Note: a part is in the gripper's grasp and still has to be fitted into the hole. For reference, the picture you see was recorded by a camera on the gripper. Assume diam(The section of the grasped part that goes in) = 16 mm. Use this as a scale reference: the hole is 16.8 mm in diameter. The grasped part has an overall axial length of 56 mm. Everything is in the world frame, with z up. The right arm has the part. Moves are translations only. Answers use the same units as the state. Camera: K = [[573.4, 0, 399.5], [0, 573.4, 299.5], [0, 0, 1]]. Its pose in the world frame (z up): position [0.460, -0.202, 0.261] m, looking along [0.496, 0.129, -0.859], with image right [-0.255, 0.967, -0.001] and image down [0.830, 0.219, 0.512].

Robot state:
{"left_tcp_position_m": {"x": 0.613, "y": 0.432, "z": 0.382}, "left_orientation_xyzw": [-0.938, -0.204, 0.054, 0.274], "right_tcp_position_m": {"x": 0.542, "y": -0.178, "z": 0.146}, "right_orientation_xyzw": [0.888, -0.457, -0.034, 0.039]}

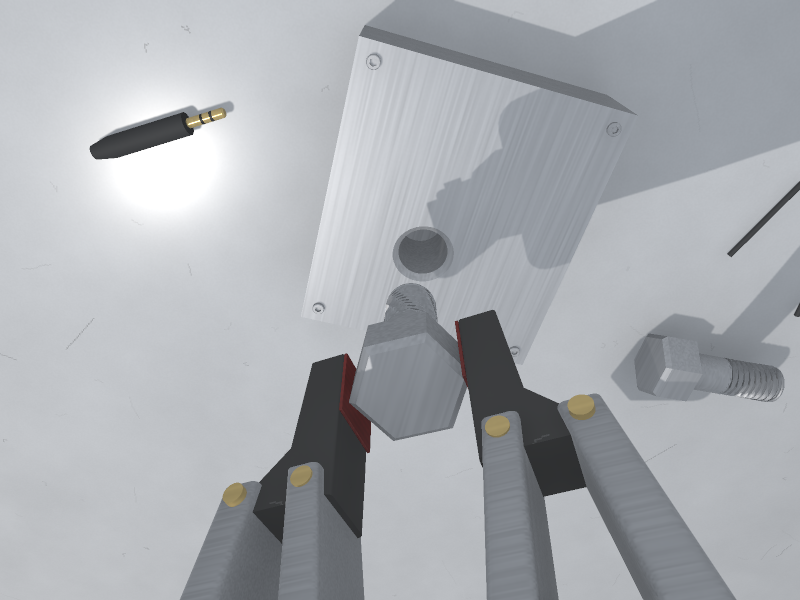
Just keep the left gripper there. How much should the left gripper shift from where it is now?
{"x": 0.000, "y": 0.000, "z": 0.000}
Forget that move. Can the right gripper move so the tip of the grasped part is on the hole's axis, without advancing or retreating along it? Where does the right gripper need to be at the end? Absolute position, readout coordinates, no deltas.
{"x": 0.533, "y": -0.176, "z": 0.146}
